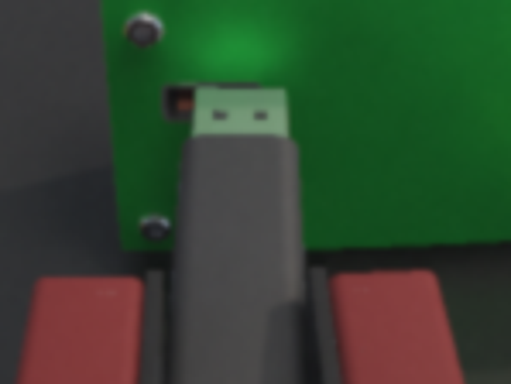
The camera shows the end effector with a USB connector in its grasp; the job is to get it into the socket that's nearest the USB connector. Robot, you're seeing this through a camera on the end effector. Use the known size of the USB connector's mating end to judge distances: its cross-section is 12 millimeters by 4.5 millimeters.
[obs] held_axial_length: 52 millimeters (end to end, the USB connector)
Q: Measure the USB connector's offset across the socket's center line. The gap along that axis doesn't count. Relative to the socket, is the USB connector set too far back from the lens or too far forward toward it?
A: Too far forward toward the lens, 1.5 mm.
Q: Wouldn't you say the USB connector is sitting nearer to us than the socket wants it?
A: Yes
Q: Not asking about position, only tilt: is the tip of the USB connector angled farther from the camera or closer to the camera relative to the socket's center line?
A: Closer
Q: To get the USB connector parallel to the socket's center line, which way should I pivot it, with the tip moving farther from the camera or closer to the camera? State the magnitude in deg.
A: Farther, 7°
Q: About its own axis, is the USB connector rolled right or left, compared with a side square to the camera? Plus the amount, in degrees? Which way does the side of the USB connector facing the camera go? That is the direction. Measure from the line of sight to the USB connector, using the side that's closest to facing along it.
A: 0°
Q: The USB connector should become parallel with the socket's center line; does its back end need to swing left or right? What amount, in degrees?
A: Right, 3°
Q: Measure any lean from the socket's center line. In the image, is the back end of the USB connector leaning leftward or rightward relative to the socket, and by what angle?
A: Leftward, 3°
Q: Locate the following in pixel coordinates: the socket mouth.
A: (212, 102)
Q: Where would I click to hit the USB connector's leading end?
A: (240, 100)
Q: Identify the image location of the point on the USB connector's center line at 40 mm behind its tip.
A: (236, 346)
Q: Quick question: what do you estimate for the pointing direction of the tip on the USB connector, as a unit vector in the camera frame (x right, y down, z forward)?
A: [0.03, -0.61, 0.79]
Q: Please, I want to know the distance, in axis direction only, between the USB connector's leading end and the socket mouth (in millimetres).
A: 2.0 mm
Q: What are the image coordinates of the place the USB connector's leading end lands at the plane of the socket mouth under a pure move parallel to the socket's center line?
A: (239, 92)
